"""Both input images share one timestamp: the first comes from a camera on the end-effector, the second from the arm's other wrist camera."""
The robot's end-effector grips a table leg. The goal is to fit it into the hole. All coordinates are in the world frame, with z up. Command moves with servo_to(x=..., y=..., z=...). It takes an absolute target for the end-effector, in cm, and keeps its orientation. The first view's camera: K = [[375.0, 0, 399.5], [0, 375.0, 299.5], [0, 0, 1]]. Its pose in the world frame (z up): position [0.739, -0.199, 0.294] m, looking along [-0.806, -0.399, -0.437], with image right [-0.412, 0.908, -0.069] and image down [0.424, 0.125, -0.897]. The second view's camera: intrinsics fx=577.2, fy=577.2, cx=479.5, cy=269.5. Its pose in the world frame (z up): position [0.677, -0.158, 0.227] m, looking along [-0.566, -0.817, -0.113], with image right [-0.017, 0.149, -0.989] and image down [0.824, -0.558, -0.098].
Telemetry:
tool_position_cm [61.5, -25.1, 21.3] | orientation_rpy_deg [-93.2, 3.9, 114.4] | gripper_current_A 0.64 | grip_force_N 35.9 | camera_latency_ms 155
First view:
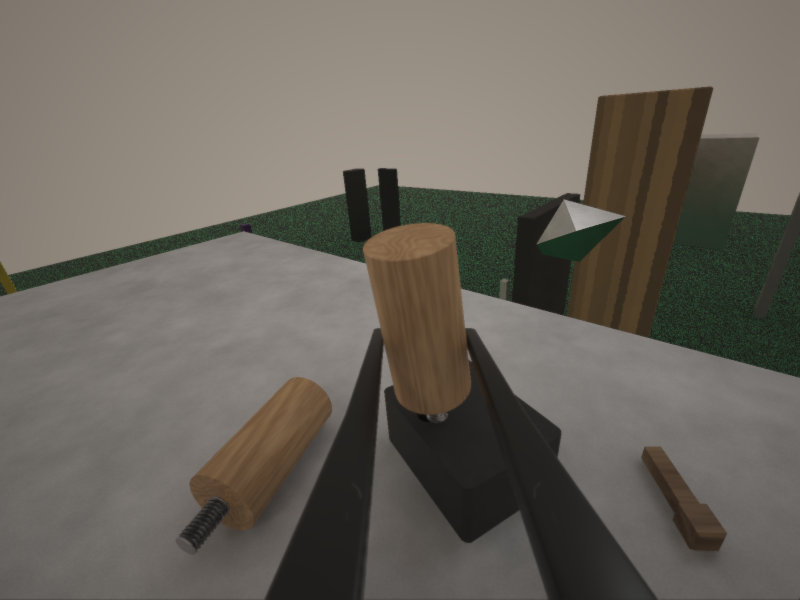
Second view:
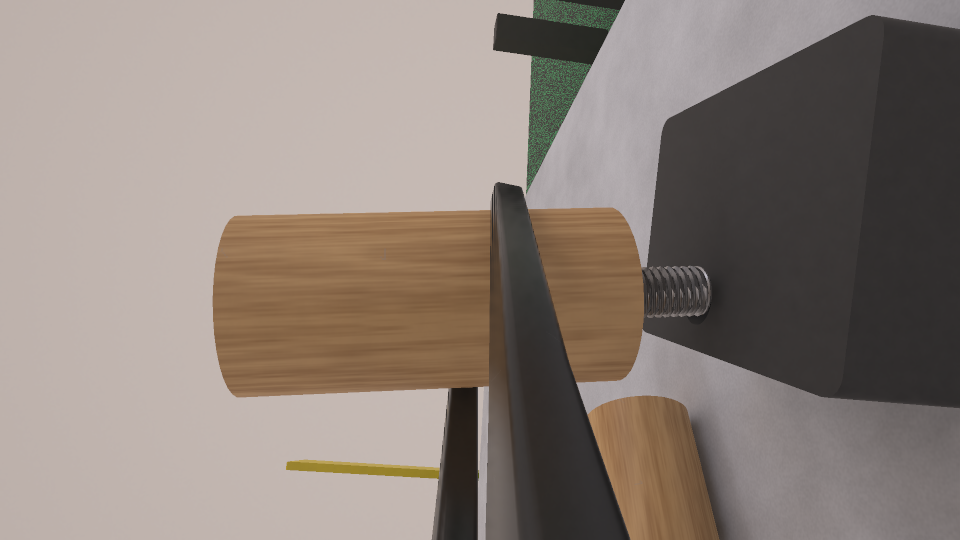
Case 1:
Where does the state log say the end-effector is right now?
[61.5, -25.1, 21.3]
